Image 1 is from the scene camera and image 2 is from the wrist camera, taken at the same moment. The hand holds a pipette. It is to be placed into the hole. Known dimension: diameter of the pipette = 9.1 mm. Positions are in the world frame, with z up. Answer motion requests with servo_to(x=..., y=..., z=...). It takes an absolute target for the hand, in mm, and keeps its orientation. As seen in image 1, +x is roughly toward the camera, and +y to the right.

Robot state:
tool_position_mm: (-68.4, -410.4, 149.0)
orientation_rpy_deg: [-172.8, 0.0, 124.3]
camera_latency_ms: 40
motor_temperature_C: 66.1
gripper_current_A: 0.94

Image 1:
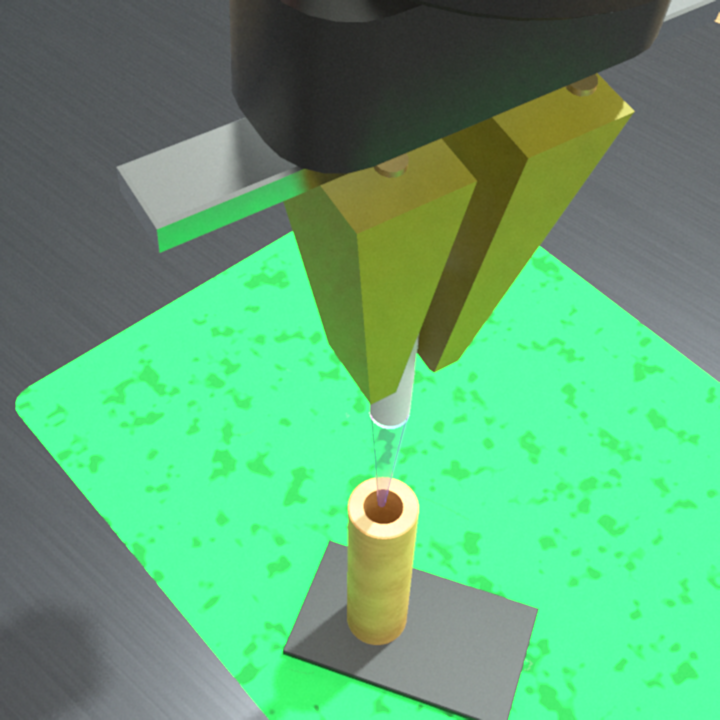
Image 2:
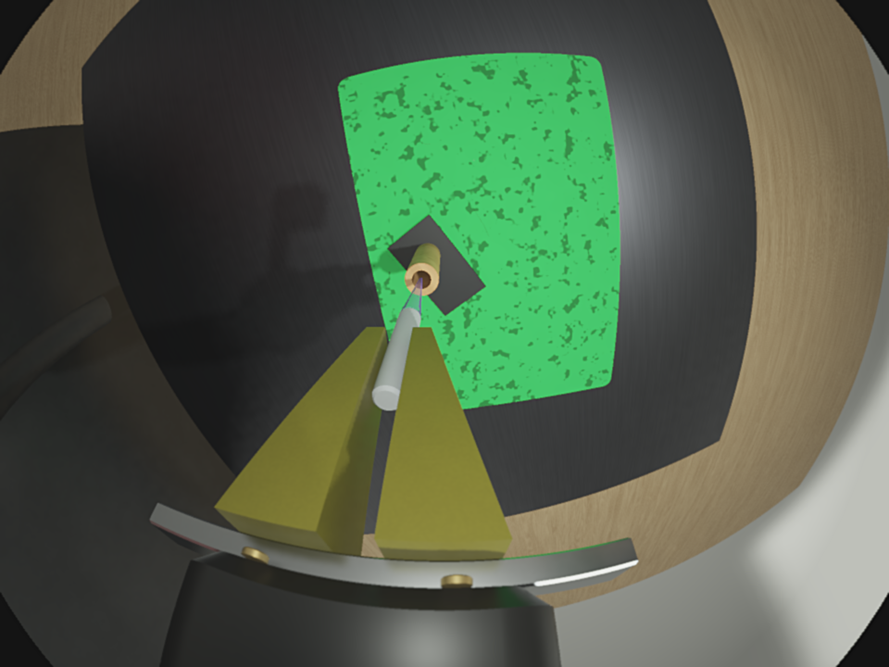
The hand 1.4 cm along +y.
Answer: servo_to(x=-68.4, y=-396.4, z=149.0)
